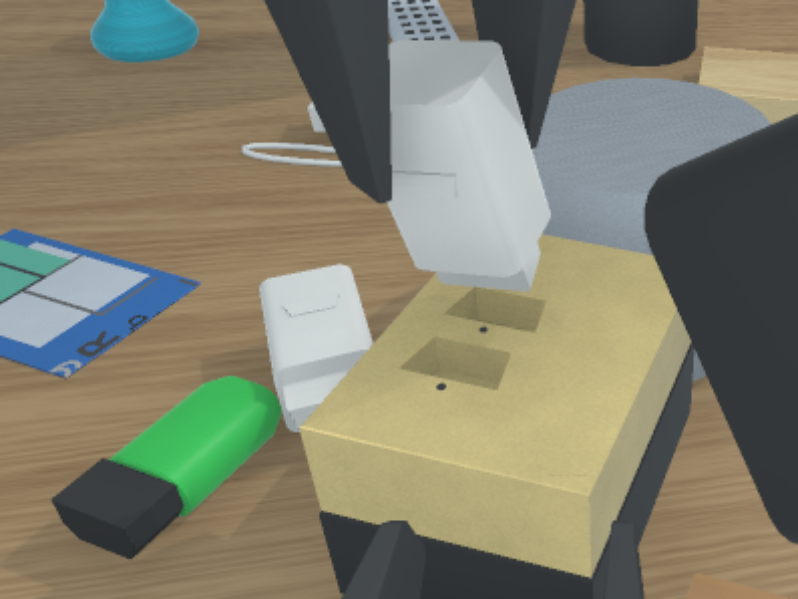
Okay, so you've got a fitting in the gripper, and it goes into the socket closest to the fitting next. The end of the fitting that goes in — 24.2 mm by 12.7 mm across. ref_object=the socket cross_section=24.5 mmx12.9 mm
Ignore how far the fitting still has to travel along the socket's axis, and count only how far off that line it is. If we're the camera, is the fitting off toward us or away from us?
away from us

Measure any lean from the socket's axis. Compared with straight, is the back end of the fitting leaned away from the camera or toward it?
Toward the camera

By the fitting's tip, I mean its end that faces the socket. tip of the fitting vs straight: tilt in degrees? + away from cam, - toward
+5°

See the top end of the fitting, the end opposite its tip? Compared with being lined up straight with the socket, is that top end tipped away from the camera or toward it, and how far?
Toward the camera, 5 degrees.

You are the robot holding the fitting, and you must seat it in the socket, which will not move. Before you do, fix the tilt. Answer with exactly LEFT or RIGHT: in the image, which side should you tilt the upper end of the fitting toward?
RIGHT

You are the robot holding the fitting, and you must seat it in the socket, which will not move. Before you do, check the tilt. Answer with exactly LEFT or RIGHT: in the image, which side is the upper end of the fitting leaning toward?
LEFT

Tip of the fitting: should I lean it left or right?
Left.
